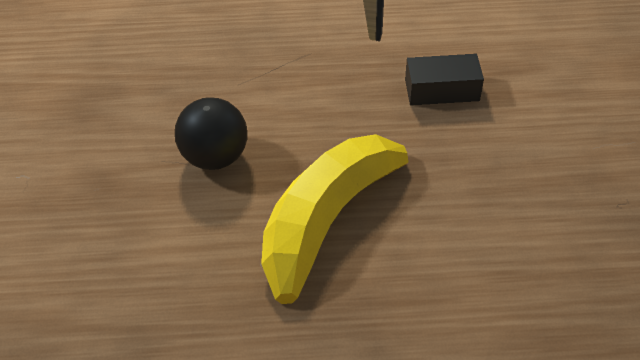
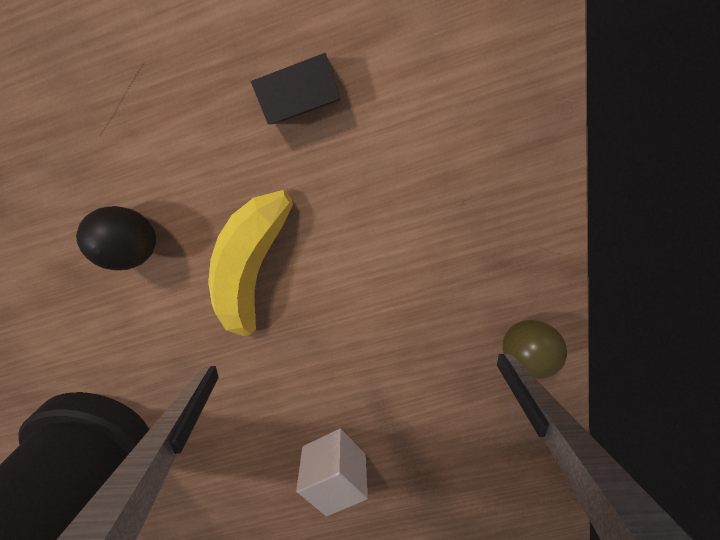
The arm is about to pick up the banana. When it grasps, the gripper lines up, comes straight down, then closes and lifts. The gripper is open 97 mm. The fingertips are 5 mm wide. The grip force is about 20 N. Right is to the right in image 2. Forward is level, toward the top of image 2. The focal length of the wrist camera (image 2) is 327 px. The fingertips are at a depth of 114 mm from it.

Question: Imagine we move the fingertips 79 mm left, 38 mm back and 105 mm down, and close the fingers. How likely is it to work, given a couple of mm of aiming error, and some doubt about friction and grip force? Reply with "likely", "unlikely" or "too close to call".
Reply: likely

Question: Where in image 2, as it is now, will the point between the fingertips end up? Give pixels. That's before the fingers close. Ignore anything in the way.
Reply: [239, 304]
